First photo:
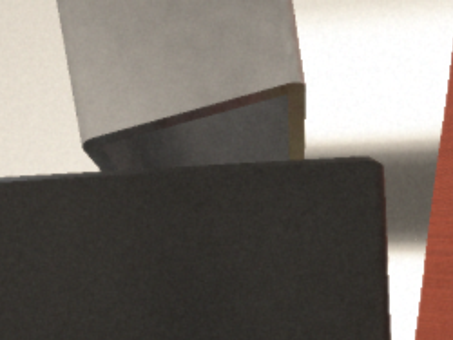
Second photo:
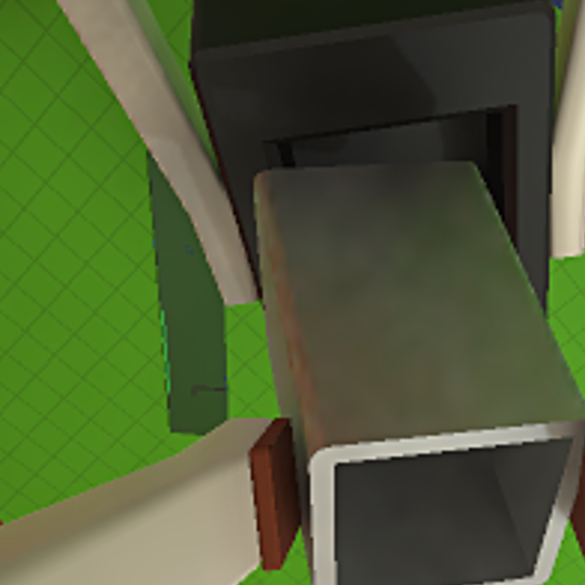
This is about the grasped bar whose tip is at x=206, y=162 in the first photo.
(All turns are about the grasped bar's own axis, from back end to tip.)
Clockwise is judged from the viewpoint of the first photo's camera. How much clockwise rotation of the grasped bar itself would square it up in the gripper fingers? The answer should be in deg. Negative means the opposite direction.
7
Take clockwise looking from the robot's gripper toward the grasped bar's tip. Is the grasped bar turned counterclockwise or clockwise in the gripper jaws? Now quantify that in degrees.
Clockwise, 7 degrees
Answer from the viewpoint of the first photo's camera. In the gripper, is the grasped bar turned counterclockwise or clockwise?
Counterclockwise
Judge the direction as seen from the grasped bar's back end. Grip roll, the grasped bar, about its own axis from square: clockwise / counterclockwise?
Clockwise
